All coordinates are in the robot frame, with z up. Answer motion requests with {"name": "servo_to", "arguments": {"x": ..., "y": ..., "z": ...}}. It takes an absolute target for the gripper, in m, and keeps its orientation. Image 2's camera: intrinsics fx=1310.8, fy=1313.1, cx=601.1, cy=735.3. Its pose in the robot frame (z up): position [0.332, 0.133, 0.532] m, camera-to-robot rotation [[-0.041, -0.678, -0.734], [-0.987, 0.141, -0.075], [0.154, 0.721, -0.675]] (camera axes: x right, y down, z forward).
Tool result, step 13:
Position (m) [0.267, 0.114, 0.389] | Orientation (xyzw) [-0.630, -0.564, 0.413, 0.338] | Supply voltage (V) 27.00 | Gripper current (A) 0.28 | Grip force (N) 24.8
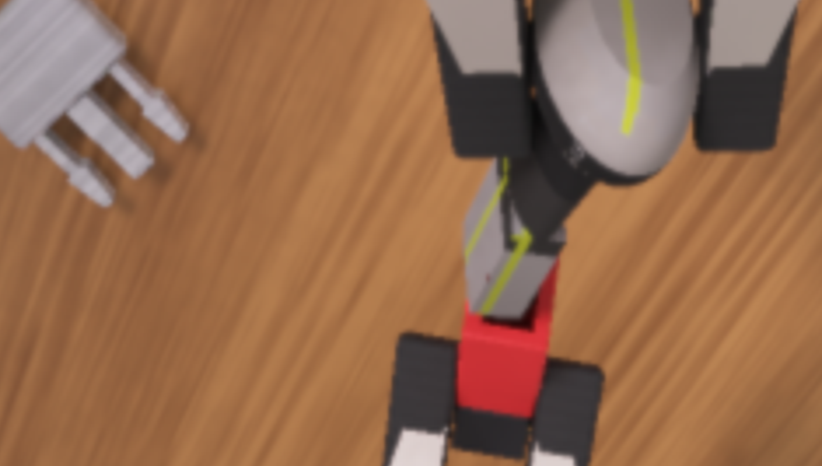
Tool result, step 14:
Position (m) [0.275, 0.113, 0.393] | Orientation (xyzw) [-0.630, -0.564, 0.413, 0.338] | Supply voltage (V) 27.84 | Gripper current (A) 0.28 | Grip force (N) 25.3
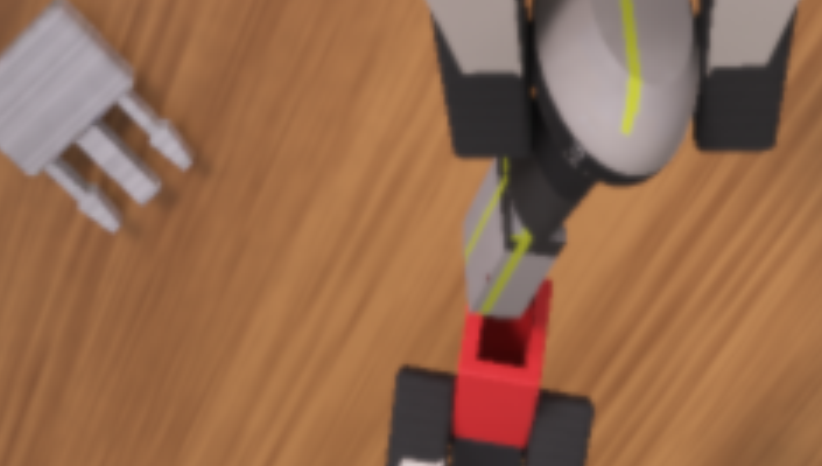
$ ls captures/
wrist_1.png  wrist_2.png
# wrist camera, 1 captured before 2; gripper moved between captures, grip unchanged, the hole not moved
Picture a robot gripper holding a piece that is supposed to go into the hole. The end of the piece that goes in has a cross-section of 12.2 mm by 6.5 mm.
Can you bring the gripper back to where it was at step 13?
{"name": "servo_to", "arguments": {"x": 0.267, "y": 0.114, "z": 0.389}}
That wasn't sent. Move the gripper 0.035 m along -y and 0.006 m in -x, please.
{"name": "servo_to", "arguments": {"x": 0.269, "y": 0.078, "z": 0.393}}
